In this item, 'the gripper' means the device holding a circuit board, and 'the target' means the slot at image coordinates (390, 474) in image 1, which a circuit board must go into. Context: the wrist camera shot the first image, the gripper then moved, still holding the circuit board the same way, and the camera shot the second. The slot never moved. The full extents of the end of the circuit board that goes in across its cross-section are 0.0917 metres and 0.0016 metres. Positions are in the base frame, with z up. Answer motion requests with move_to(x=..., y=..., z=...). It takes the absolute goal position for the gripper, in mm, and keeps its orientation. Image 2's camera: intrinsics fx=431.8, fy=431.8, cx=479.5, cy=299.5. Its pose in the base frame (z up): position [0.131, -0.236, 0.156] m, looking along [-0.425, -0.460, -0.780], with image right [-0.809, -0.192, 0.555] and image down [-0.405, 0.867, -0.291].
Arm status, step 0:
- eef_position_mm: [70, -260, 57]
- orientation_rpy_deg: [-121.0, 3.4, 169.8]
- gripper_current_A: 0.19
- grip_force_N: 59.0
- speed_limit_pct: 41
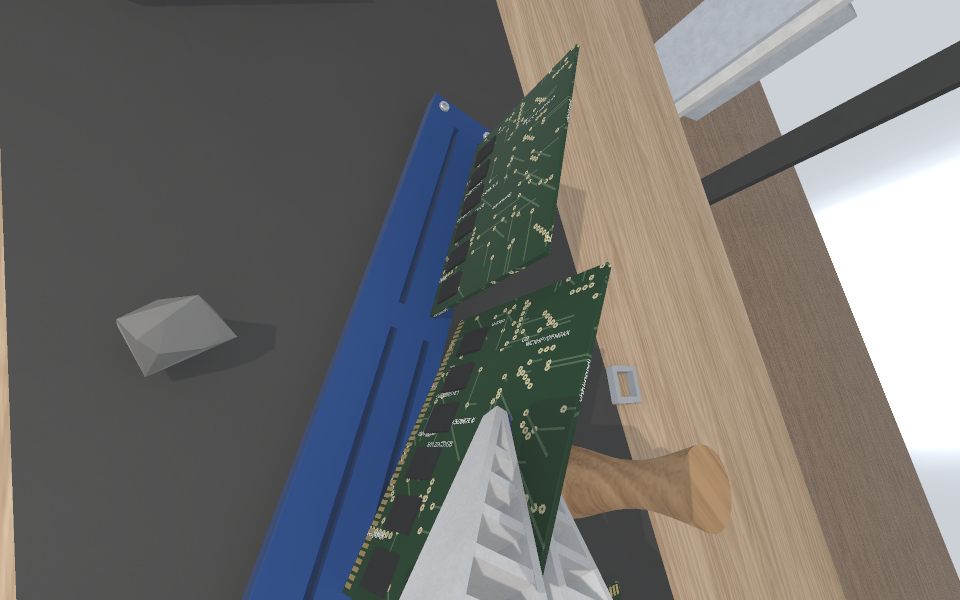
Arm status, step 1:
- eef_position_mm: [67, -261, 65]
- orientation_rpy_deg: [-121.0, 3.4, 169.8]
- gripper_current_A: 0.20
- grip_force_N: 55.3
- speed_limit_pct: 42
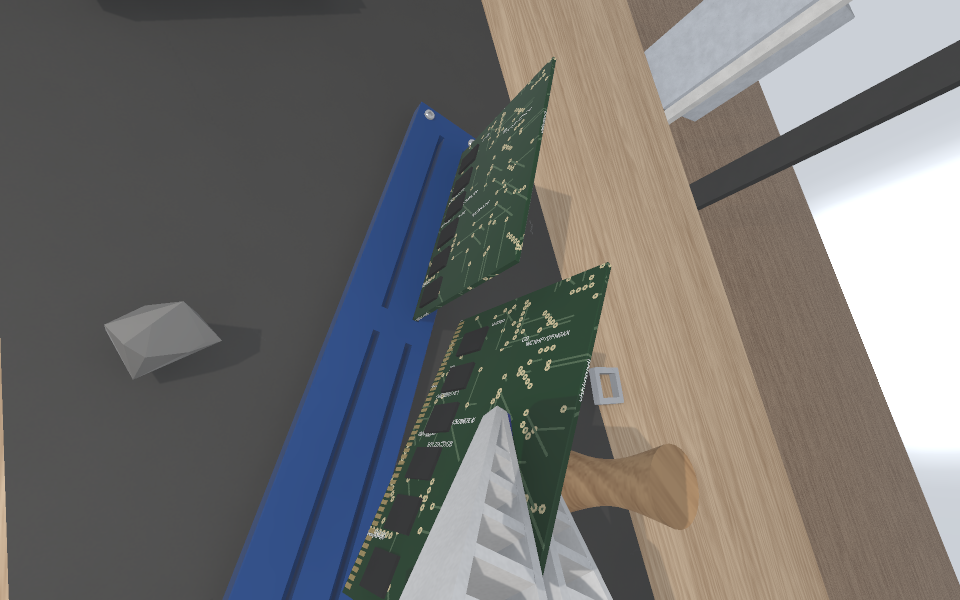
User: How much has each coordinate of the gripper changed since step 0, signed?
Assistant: [-3, -1, 8]

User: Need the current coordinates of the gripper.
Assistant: [67, -261, 65]
